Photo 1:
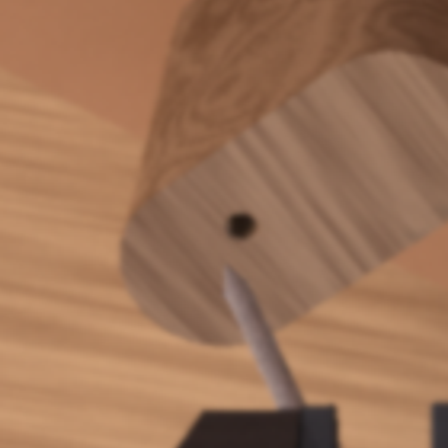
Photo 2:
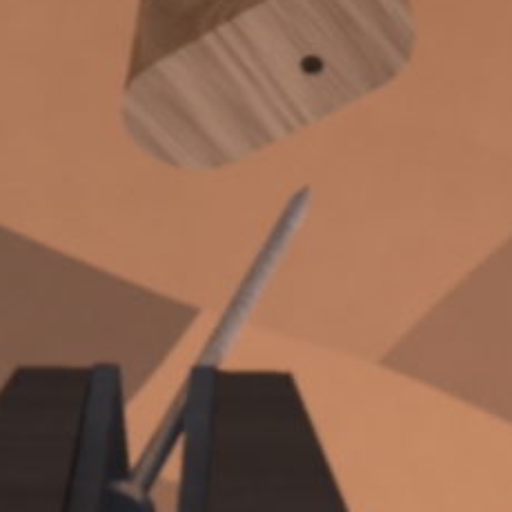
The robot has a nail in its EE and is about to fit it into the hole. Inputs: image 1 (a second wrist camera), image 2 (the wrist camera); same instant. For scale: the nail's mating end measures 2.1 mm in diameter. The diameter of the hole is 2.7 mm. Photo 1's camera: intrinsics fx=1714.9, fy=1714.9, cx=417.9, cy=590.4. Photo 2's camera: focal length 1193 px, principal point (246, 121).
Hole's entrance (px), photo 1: (242, 227)
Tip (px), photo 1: (226, 265)
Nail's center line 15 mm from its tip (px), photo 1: (278, 378)
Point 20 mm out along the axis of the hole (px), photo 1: (223, 355)
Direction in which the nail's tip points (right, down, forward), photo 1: [-0.34, -0.69, 0.64]
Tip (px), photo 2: (308, 185)
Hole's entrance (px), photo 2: (311, 66)
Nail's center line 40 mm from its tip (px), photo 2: (152, 460)
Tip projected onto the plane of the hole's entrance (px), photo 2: (307, 100)
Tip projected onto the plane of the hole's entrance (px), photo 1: (240, 176)
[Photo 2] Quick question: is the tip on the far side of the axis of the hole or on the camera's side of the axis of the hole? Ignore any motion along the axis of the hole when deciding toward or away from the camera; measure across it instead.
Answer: Far side
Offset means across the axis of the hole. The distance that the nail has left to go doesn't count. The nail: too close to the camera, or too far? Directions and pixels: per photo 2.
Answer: Too far
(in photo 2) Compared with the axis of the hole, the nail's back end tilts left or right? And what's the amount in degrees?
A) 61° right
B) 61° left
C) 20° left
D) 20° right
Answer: C
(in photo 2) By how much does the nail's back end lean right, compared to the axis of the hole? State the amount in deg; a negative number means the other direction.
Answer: -20
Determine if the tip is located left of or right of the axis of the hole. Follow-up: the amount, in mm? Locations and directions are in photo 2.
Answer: Left, 1 mm
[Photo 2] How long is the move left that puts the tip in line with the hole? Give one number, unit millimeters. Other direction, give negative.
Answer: -1
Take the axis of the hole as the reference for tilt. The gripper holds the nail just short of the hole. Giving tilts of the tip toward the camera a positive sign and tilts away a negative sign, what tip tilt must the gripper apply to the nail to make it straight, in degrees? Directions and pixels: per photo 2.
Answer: +6°
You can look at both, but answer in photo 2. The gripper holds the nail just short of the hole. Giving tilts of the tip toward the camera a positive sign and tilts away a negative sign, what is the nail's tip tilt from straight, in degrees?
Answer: -6°
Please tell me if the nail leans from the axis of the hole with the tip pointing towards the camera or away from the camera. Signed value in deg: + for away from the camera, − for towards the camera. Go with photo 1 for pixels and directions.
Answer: -1
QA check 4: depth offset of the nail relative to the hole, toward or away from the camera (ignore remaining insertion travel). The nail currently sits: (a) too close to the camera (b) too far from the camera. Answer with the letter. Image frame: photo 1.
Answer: a
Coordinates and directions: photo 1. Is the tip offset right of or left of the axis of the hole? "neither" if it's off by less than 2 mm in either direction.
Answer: neither
